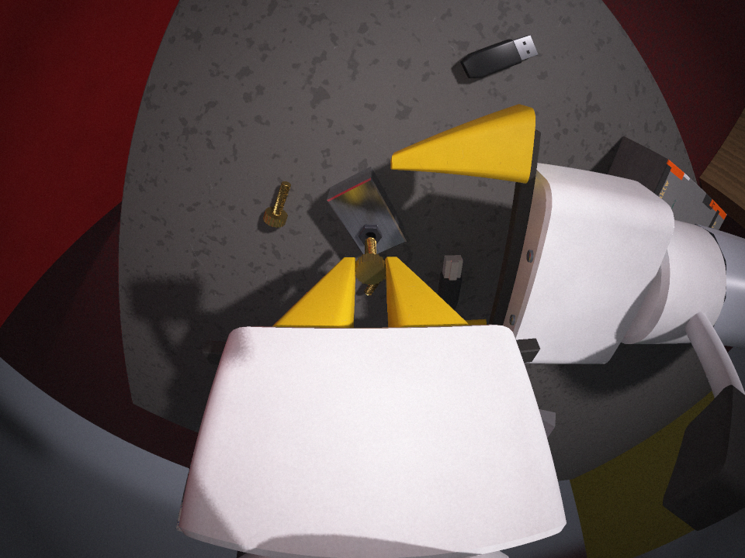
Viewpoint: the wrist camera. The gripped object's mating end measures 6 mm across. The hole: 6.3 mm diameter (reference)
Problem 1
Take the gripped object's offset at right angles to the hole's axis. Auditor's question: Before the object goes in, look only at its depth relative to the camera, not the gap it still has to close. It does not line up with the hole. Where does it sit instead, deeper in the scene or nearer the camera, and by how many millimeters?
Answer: Nearer the camera, 2.7 mm
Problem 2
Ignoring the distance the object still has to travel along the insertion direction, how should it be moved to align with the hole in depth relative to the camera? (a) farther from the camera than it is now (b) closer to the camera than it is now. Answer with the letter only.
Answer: a
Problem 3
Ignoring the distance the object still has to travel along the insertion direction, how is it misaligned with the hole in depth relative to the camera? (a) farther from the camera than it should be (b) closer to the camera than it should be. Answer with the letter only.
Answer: b
